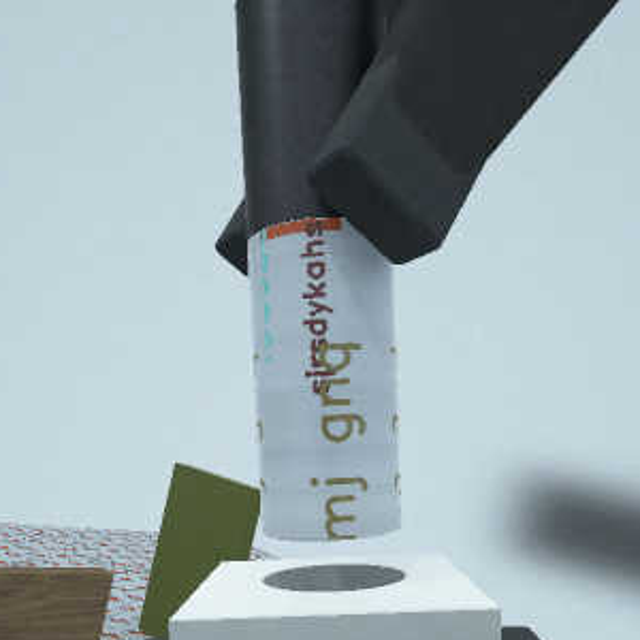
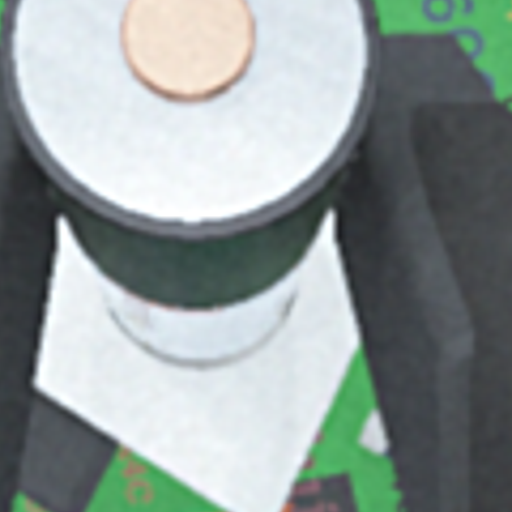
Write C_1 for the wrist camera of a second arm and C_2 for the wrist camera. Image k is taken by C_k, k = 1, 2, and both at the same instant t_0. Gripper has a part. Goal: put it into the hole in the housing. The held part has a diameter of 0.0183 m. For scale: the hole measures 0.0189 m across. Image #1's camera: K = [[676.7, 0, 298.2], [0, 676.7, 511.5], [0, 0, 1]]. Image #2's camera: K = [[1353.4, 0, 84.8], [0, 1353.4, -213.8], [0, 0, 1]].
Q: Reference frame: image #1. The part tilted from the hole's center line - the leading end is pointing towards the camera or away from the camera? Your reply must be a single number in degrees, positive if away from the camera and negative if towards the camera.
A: -0.1
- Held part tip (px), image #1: (331, 532)
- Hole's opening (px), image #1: (333, 576)
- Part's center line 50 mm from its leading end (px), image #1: (315, 133)
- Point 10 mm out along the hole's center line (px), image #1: (330, 501)
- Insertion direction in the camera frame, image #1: [0.05, 0.99, 0.09]
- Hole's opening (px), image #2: (197, 260)
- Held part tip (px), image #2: (195, 249)
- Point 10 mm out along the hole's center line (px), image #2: (197, 243)
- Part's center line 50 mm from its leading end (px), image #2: (190, 115)
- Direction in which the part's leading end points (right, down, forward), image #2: [0.08, 0.46, 0.89]
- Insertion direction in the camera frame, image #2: [0.08, 0.46, 0.89]
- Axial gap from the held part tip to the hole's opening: 6.0 mm
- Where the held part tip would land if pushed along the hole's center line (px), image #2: (196, 259)
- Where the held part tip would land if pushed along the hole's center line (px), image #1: (333, 576)
